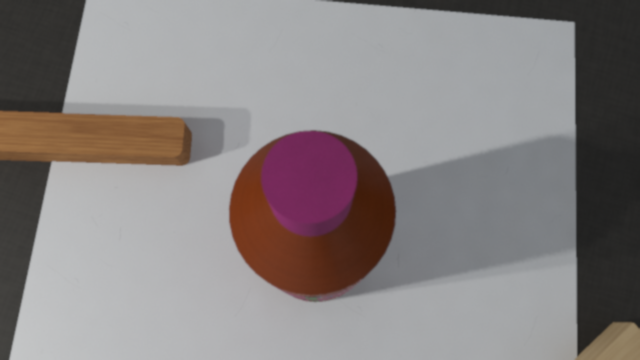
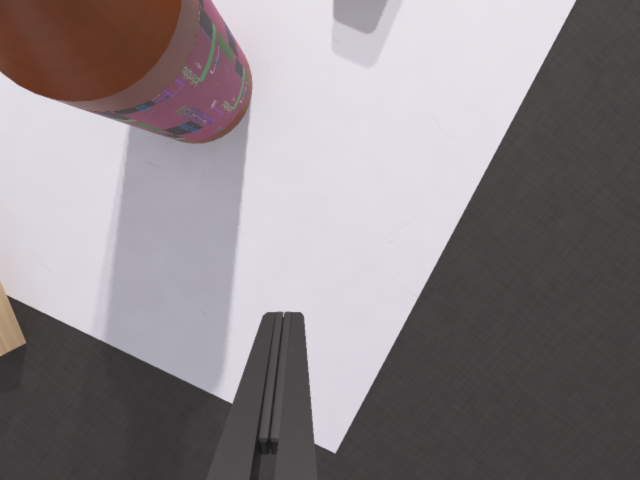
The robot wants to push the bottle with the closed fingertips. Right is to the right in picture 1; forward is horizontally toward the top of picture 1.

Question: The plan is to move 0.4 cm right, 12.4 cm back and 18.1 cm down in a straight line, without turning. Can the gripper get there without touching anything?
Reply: No
